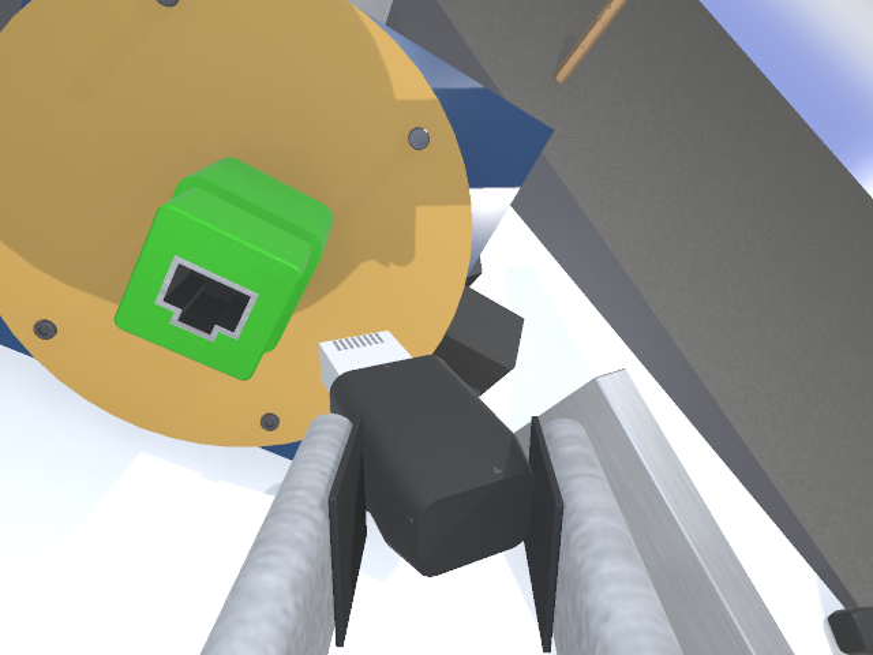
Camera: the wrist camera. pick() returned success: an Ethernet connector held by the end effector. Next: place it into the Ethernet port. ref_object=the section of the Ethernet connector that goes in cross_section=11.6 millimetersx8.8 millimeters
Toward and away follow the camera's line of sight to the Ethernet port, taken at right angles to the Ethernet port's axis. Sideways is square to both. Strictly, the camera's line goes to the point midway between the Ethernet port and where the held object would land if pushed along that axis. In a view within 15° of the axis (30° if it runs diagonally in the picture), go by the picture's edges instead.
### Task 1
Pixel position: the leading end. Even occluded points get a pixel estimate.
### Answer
(354, 354)
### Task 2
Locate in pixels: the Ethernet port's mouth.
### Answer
(207, 298)
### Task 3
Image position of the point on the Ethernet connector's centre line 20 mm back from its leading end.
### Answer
(401, 419)
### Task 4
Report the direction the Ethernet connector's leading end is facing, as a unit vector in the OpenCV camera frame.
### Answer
[-0.43, -0.41, 0.81]
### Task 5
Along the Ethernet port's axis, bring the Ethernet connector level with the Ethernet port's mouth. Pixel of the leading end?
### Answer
(356, 337)
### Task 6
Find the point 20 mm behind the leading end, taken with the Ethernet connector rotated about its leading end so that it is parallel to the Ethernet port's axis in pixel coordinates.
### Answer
(347, 418)
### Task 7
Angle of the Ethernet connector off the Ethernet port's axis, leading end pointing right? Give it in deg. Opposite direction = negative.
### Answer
-20
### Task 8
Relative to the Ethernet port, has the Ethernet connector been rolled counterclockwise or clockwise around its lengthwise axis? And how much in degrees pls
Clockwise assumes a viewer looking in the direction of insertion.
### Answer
29° counterclockwise
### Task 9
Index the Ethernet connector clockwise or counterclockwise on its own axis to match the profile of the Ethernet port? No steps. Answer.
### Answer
clockwise
